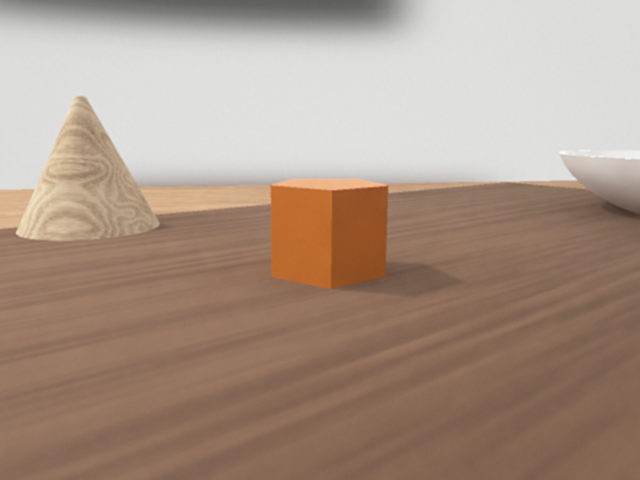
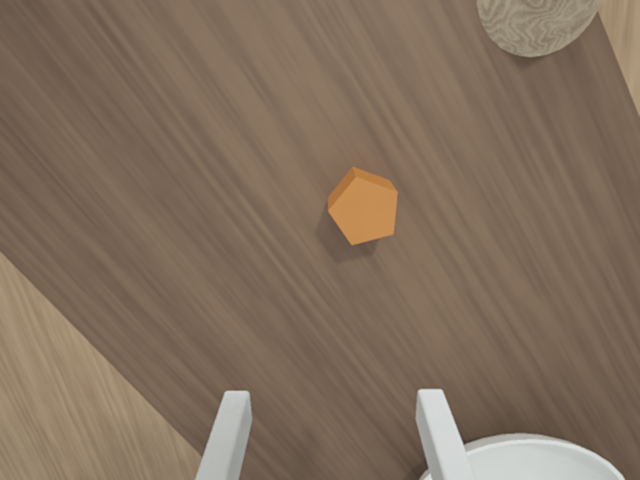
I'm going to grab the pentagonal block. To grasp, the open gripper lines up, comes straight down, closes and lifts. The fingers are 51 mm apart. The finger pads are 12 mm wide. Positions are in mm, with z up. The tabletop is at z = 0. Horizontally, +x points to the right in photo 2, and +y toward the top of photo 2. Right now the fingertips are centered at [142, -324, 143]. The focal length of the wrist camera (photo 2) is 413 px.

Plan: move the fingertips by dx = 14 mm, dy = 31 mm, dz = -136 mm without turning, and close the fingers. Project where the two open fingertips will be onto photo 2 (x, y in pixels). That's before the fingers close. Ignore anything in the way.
[311, 199] and [396, 197]

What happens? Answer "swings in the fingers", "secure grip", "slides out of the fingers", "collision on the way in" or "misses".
secure grip
